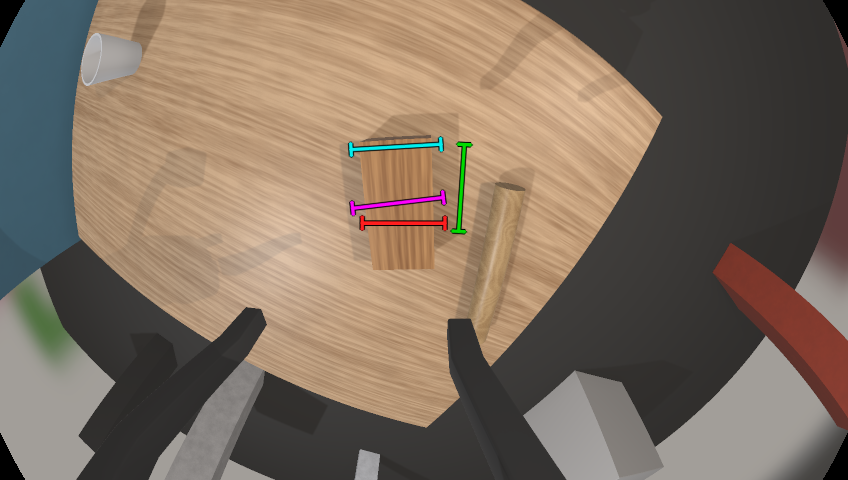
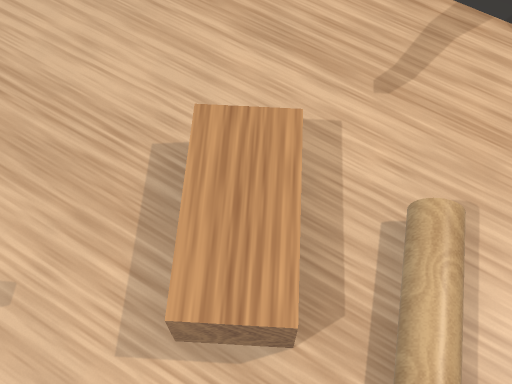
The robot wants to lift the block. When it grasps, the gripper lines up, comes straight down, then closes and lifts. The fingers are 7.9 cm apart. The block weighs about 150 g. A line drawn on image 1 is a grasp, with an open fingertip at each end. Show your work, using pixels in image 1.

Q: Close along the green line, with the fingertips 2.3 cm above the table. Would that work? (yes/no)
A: Open fingertips: (458, 231) and (464, 144)
Way in: clear.
Between the pads: nothing. They close 1.8 cm to the side of it.
Answer: no
